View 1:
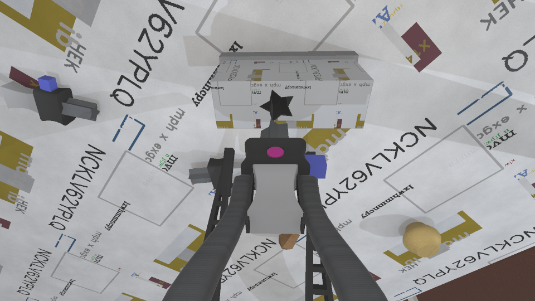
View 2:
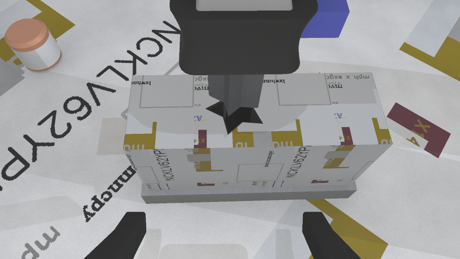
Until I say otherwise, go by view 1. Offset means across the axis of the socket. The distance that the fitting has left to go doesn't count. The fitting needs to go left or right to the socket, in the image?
Right
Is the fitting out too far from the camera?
Yes
